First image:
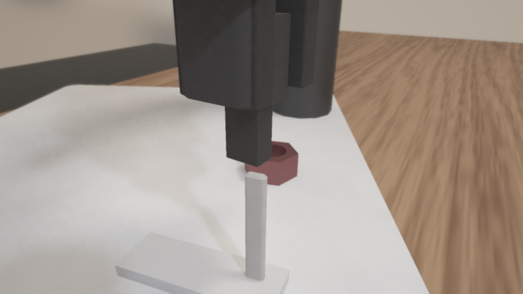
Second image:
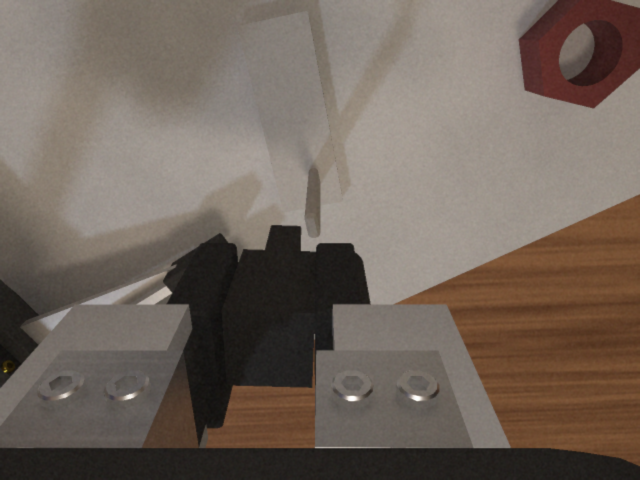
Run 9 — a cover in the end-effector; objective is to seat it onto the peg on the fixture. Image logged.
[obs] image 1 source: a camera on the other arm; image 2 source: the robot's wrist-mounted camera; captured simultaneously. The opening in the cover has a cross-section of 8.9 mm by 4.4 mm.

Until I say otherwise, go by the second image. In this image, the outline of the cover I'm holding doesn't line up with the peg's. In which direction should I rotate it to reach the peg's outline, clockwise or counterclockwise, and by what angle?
Counterclockwise, 13°.

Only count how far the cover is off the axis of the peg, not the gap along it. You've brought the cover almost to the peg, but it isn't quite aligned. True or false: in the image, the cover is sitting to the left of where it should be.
True

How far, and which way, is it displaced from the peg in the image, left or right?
7.0 mm left

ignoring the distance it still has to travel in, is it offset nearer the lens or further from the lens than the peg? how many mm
further from the lens, 2.4 mm
